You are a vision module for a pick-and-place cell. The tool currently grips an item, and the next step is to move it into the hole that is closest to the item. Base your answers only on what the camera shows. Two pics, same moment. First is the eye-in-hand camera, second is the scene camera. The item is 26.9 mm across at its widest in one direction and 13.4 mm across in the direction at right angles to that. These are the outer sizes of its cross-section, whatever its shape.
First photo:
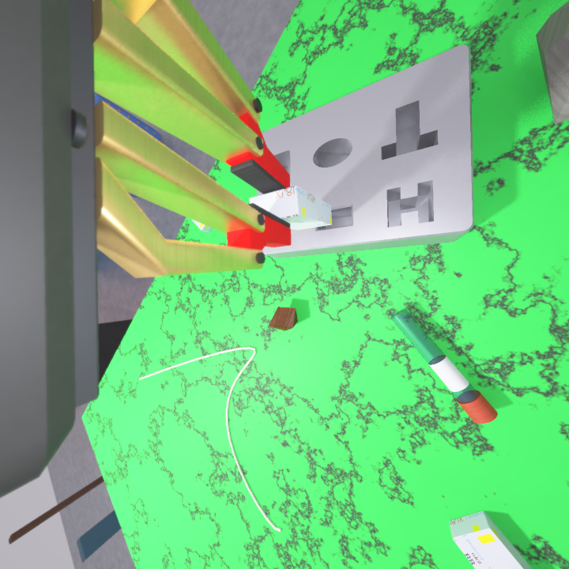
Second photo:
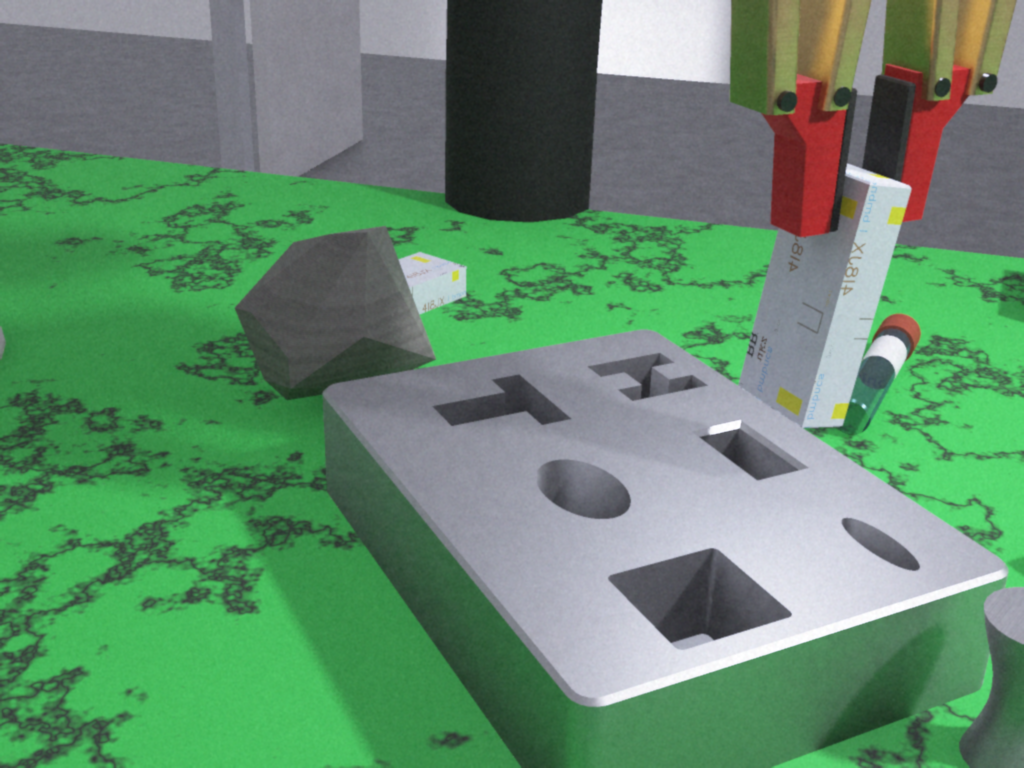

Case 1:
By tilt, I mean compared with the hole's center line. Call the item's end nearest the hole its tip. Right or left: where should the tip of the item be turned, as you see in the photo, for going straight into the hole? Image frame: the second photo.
right
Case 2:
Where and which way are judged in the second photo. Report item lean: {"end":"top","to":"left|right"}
{"end":"top","to":"right"}
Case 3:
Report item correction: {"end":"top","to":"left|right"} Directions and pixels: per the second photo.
{"end":"top","to":"left"}
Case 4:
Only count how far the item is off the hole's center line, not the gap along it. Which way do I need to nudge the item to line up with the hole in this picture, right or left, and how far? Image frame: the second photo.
Left, 8.9 mm
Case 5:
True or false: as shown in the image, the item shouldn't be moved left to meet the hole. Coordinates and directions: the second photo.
False
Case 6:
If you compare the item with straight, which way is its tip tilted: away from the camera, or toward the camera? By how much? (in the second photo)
Toward the camera, 7 degrees
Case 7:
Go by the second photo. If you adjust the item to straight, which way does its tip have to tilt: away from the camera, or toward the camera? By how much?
Away from the camera, 7 degrees
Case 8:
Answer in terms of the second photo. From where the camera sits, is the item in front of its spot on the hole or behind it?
in front
